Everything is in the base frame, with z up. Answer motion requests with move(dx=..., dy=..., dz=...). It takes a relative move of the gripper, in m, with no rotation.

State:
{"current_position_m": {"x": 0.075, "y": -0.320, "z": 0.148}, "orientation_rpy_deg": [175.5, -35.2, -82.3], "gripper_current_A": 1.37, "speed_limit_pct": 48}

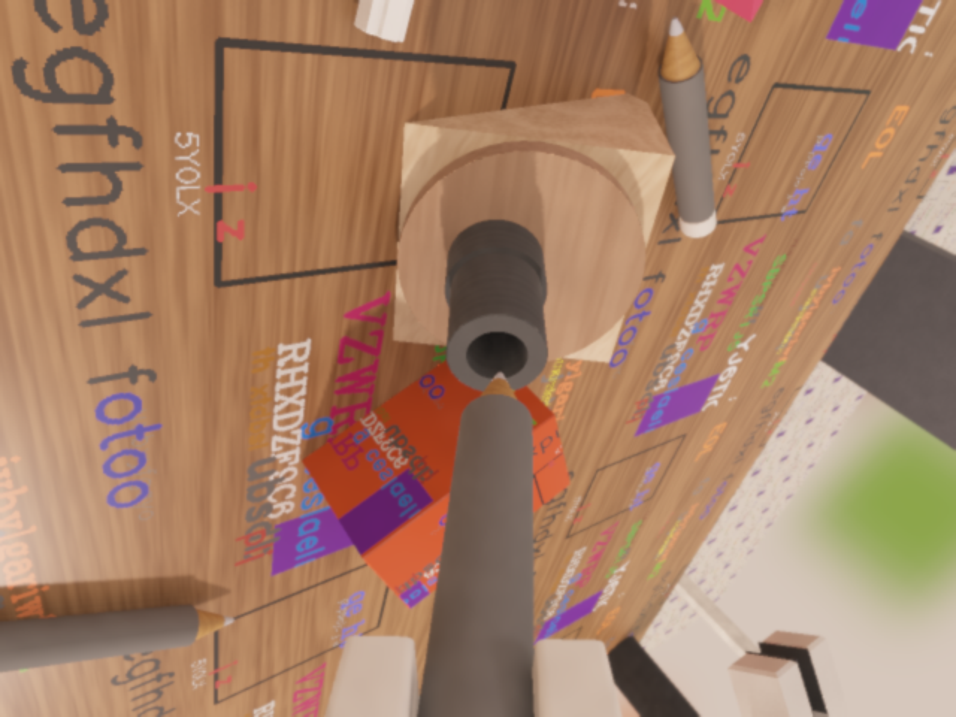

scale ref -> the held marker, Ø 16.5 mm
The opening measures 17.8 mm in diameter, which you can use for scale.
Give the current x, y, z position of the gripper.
{"x": 0.075, "y": -0.320, "z": 0.148}
